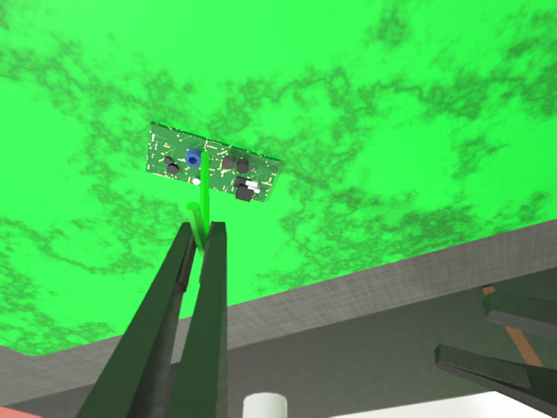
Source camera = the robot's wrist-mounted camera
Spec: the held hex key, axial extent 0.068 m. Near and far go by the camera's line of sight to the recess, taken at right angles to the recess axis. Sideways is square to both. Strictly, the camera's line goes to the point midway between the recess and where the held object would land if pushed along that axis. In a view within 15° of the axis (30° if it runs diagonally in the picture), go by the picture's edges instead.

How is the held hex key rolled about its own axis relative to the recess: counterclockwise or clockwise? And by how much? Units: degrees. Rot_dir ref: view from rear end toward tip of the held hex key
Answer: Can't tell exactly from this view: somewhere between 8 deg counterclockwise and 44 deg counterclockwise. A closer look or another angle would help.
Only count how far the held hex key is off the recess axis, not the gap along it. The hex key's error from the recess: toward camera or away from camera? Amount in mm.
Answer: Toward camera, 12.5 mm.
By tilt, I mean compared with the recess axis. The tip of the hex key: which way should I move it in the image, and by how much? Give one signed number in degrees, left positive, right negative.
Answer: -8°
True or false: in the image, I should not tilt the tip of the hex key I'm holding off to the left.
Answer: True
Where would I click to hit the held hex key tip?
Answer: (205, 154)
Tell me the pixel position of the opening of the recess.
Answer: (192, 160)
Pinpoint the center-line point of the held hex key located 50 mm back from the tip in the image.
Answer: (204, 220)
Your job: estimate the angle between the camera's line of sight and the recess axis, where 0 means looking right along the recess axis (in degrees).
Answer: 36 deg
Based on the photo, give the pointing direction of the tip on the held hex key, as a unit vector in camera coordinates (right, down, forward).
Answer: [-0.17, -0.68, 0.71]
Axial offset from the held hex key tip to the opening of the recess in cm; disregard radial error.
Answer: 0.81 cm
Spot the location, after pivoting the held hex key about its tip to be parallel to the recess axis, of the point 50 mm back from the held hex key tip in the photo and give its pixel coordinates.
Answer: (185, 218)
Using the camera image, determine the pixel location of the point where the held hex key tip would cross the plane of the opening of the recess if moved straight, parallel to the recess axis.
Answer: (207, 146)
